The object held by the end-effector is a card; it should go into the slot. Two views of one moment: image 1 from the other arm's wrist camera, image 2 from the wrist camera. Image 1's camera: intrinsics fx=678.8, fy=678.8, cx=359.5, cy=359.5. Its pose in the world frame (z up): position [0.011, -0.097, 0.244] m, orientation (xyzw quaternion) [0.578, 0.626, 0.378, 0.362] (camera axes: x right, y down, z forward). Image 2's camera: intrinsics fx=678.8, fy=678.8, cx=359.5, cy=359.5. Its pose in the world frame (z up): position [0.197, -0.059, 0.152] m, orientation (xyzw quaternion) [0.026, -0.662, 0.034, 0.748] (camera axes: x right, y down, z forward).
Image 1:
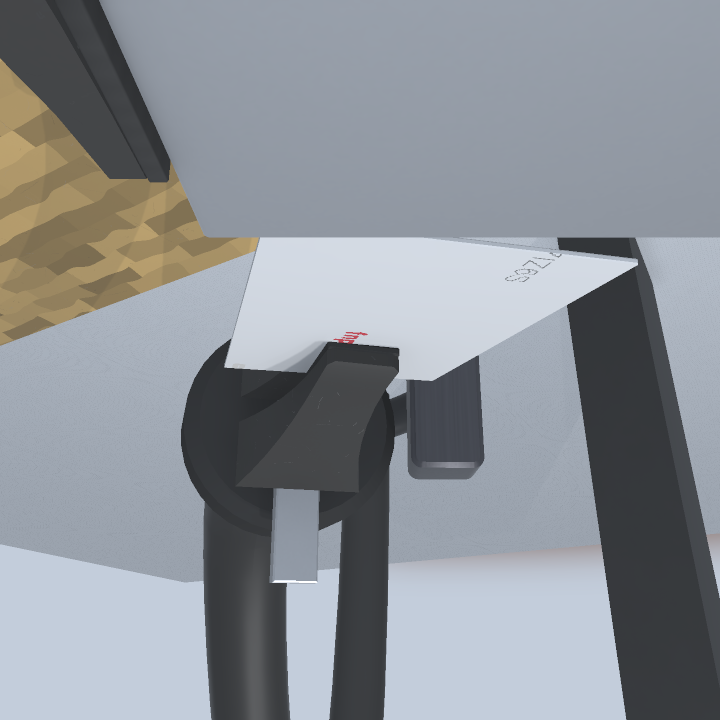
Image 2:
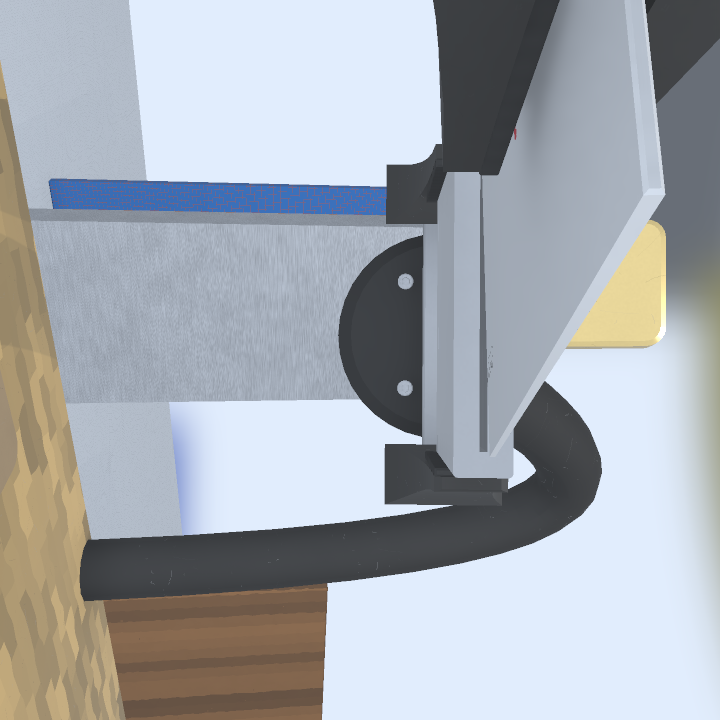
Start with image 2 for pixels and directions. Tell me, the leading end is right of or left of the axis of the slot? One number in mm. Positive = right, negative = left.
-1
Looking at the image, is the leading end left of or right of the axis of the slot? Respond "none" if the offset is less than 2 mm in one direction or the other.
none
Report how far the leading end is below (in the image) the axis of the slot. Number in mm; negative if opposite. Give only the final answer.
0
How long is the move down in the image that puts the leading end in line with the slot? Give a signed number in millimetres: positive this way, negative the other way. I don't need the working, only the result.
0
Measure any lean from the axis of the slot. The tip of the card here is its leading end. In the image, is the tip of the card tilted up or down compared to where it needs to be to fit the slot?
down
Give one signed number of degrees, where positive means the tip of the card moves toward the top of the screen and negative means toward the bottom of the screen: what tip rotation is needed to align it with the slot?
14
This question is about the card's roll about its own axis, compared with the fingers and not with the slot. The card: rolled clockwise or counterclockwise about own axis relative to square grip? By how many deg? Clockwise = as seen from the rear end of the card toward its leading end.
1 degree clockwise
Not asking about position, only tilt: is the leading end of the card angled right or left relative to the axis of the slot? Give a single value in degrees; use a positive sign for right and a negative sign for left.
4
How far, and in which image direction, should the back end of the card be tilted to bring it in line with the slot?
4° to the right
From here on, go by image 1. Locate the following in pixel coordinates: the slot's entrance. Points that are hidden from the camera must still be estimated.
(488, 192)
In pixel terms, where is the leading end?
(465, 240)
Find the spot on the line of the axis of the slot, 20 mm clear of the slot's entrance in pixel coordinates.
(463, 268)
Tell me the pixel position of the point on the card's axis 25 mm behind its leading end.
(407, 298)
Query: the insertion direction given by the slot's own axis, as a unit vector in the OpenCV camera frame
[0.00, -0.31, -0.95]
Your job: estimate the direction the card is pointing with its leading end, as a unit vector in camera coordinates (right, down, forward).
[0.25, -0.23, -0.94]
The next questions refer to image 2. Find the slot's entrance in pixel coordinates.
(483, 311)
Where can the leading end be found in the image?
(488, 301)
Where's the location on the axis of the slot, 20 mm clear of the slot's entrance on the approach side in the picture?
(502, 300)
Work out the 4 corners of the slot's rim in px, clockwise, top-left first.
(480, 175), (488, 175), (487, 448), (479, 447)
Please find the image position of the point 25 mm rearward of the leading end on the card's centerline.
(501, 238)
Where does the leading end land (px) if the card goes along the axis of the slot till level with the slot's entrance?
(476, 309)
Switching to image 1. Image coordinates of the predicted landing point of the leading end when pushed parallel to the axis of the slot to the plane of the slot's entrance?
(483, 181)
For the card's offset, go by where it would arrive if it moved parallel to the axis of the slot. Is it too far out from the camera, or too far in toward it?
Too far out from the camera, 1 mm.
